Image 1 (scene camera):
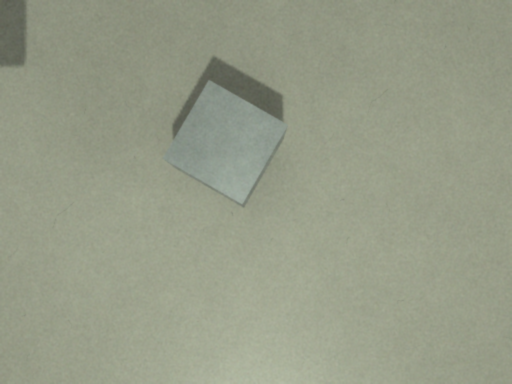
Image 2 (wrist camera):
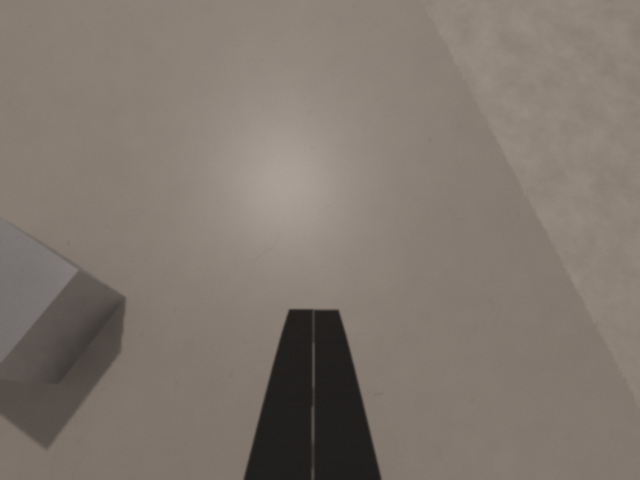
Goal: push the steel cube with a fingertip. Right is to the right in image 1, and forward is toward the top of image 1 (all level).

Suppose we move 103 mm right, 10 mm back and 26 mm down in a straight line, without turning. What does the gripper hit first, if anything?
The steel cube
